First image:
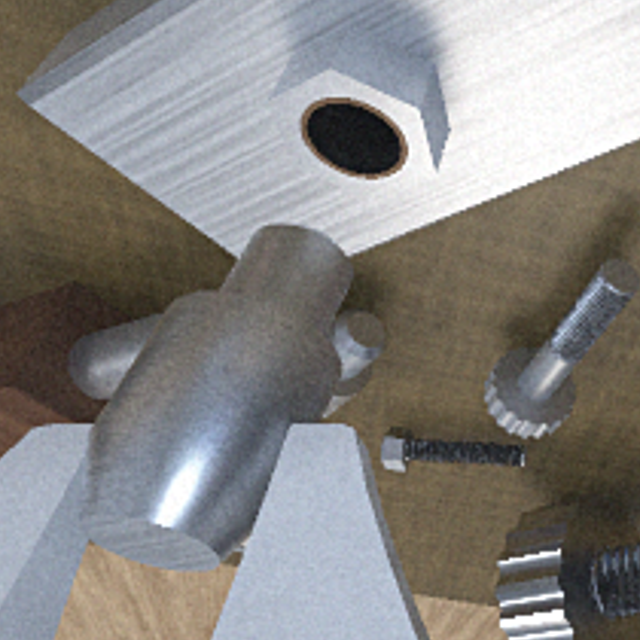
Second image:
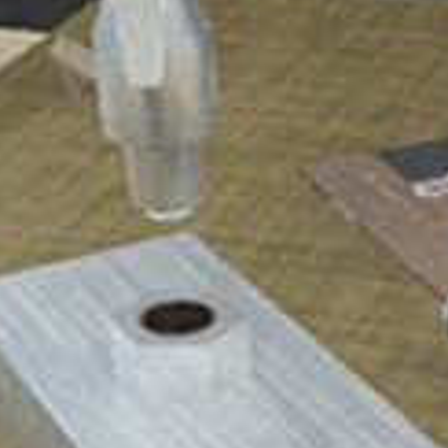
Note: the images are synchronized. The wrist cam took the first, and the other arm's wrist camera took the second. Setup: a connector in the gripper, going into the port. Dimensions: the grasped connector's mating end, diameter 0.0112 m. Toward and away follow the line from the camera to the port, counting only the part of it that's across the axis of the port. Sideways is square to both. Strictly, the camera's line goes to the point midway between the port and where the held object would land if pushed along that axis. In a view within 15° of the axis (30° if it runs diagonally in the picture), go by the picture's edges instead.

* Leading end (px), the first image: [308, 248]
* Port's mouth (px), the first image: [354, 140]
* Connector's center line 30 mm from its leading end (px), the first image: [181, 487]
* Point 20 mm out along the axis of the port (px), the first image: [305, 257]
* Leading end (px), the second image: [169, 206]
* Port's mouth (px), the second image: [177, 317]
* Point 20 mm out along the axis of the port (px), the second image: [169, 198]
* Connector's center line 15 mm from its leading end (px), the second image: [160, 116]
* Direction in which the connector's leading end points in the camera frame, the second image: [0.12, 0.91, 0.39]
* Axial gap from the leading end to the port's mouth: 18.8 mm
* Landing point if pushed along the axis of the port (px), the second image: [178, 318]
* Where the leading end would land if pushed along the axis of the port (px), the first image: [354, 140]
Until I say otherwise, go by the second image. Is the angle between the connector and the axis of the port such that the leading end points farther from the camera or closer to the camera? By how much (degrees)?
Farther, 3 degrees
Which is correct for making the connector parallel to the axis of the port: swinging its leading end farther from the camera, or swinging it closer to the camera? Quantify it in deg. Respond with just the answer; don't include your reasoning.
Closer, 3 degrees
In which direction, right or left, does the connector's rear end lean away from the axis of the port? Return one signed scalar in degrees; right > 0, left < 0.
-2
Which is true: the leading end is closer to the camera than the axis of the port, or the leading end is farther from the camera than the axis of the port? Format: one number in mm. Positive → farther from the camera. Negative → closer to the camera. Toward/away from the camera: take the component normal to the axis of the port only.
0.0
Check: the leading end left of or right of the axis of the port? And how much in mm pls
0.0 mm
